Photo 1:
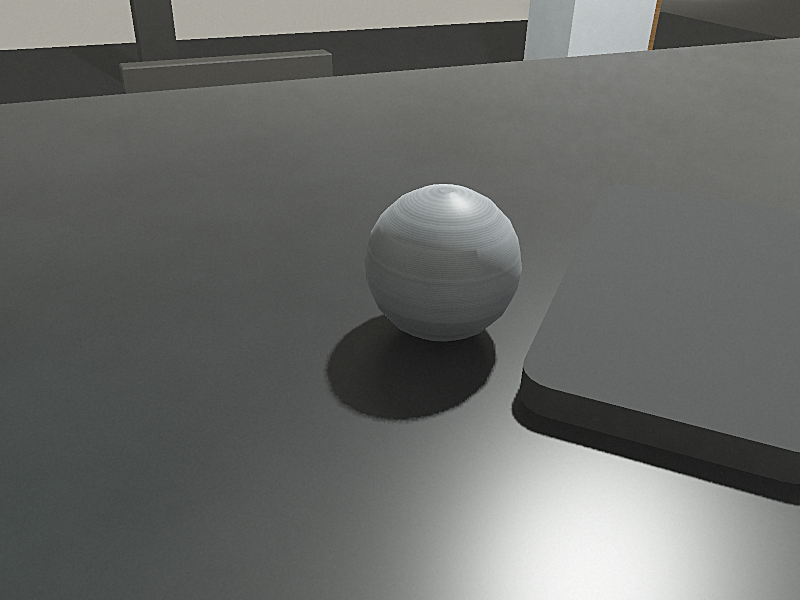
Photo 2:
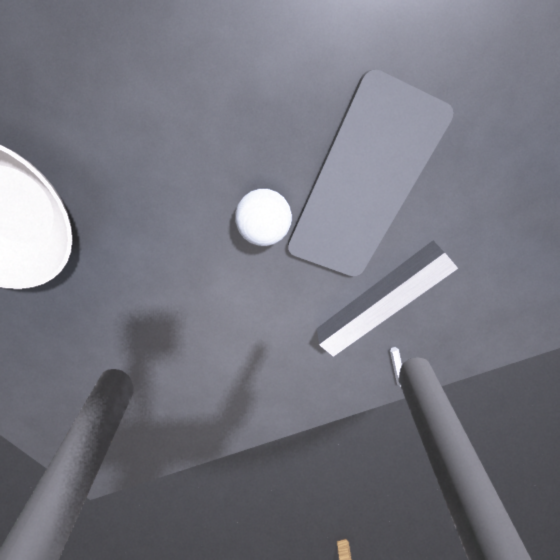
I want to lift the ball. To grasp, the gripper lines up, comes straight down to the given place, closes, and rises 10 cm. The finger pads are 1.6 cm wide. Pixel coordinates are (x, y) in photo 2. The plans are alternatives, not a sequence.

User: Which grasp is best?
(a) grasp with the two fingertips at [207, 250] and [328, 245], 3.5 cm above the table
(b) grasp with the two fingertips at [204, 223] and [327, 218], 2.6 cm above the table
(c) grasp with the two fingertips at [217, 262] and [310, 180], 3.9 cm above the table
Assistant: (b)
